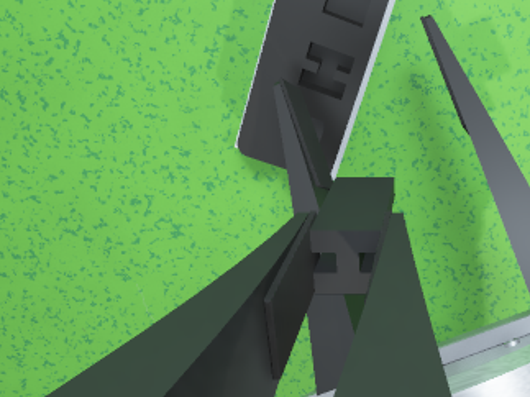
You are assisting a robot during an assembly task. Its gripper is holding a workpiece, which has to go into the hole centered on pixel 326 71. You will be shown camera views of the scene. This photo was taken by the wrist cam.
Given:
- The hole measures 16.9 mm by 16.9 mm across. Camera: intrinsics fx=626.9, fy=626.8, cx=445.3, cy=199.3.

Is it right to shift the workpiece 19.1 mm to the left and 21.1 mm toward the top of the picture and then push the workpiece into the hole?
Not yet. Tilt the workpiece's back end 2.7° to the right, pivoting on its leading end. Roll it 21.0° clockwise, as seen from its back end. Then make that move, and guide it straight in.
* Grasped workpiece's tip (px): (366, 204)
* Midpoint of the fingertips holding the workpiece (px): (353, 242)
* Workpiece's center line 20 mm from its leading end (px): (356, 234)
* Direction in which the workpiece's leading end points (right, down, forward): [0.00, -0.36, 0.93]
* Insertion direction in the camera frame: [-0.05, -0.39, 0.92]

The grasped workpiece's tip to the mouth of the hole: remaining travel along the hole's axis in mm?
Unclear from nearly end-on: probably 65 to 90 mm. A side view would help.
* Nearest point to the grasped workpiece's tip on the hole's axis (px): (288, 130)
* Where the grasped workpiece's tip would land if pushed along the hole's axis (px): (380, 125)
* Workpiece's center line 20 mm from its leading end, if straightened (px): (360, 236)
